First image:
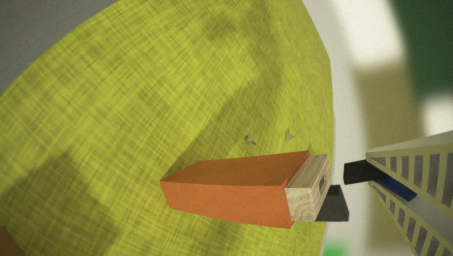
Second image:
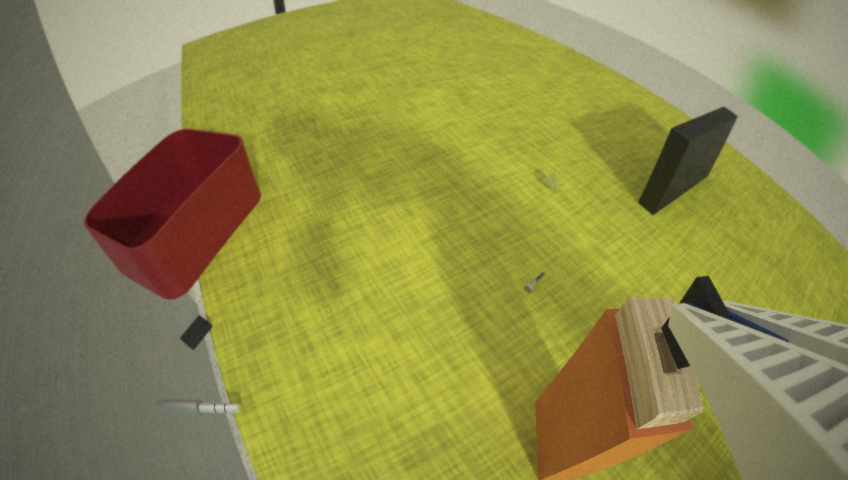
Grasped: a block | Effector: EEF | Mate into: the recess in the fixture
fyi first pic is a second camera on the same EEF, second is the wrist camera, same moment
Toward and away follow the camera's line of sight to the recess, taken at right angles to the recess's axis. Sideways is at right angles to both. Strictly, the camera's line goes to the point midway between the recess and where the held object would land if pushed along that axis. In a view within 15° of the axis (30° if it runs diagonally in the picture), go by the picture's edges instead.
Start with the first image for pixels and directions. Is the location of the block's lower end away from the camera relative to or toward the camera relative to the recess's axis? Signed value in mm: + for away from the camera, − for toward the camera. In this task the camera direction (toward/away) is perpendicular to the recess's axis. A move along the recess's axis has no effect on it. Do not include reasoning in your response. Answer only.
-8.7

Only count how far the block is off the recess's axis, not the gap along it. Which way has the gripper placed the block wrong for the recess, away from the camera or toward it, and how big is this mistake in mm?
Toward the camera, 8.7 mm.

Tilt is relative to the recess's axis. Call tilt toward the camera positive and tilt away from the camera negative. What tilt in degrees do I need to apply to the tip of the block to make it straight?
-2°

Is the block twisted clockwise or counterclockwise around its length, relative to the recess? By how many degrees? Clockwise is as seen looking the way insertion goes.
Counterclockwise, 5 degrees

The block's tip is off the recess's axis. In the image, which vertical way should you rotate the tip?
Up

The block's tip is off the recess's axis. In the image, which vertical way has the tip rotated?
Down

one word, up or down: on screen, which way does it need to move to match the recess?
down

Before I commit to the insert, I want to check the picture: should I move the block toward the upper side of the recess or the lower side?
Move it toward the lower side in the picture.
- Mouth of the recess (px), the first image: (323,183)
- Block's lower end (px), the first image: (344,173)
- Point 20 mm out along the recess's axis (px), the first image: (356,180)
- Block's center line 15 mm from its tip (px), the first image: (371,168)
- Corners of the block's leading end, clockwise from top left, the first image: (344,164), (345,170), (344,184), (343,177)
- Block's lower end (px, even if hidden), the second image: (674,347)
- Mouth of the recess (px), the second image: (667,350)
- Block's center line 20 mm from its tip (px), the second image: (706,307)
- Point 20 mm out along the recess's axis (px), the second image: (698,319)
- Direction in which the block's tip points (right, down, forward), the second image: [0.03, 0.71, 0.70]
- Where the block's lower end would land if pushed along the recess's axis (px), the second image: (652,367)
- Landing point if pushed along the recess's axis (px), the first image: (319,175)
